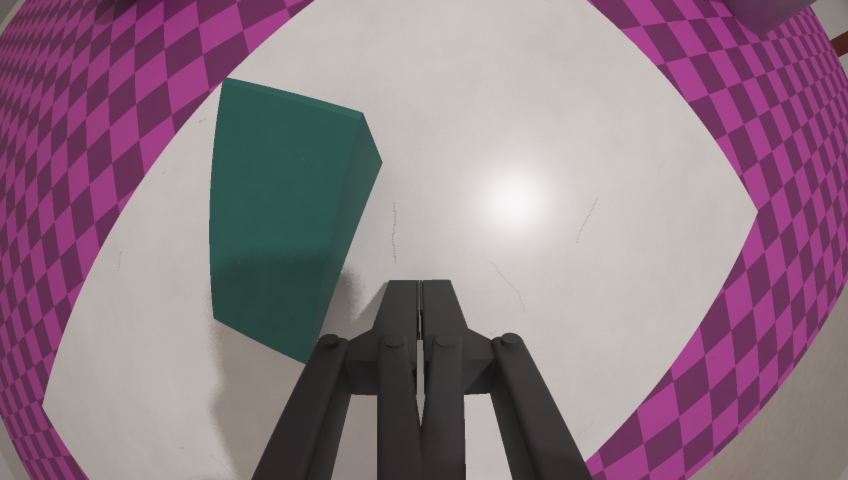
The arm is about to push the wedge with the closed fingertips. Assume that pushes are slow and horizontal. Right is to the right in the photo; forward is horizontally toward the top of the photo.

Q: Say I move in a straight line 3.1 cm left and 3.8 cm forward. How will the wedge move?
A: It slides, and turns counterclockwise by about 20° (seen from above).

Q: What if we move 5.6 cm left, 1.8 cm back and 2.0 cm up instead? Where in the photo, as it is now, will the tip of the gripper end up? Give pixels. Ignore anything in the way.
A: (245, 350)
